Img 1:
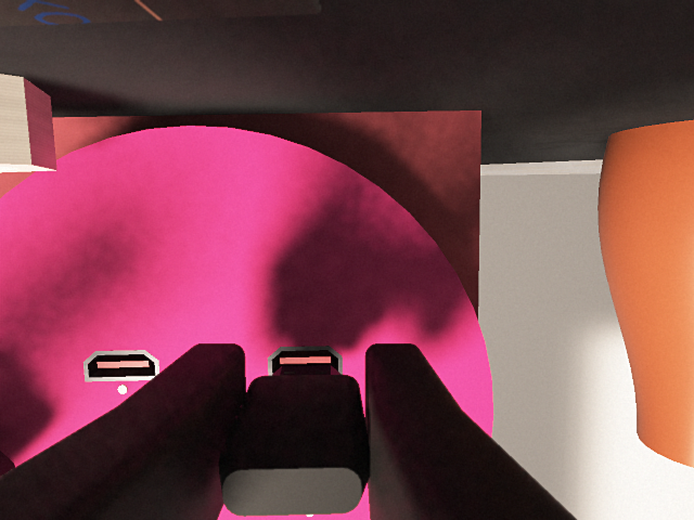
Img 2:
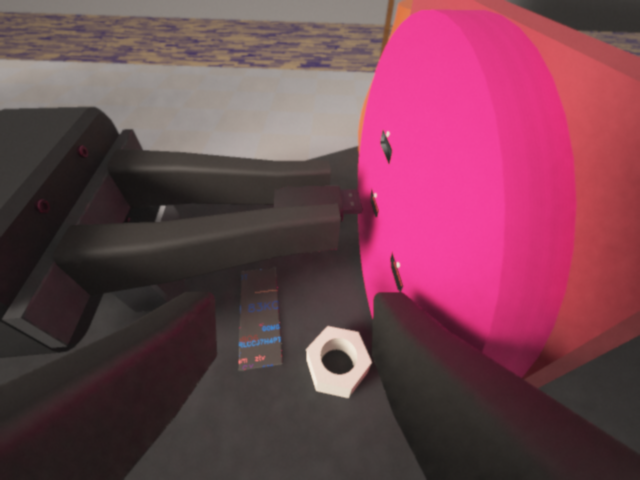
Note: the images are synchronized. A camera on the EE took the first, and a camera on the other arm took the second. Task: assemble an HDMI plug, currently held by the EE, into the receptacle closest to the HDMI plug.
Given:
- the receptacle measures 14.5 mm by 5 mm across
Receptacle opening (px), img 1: (305, 361)
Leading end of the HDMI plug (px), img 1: (306, 375)
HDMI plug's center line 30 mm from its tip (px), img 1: (297, 451)
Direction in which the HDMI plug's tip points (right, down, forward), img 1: [-0.04, -0.13, 0.99]
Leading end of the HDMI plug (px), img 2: (359, 202)
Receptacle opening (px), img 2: (374, 204)
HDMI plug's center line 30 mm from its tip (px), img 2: (296, 204)
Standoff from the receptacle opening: 7 mm
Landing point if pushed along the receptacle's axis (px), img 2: (374, 202)
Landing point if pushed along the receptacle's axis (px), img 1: (308, 364)
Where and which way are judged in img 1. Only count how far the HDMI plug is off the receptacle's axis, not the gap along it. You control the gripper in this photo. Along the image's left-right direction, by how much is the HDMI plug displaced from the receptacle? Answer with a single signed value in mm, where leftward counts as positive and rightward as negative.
-1 mm
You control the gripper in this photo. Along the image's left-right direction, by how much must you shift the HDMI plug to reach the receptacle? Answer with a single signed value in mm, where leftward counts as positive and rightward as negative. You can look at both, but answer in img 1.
+1 mm
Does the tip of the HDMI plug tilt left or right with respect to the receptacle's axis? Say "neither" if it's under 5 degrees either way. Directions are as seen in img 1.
neither
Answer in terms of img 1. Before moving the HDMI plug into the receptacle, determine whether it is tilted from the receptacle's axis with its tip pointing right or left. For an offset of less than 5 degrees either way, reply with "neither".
neither
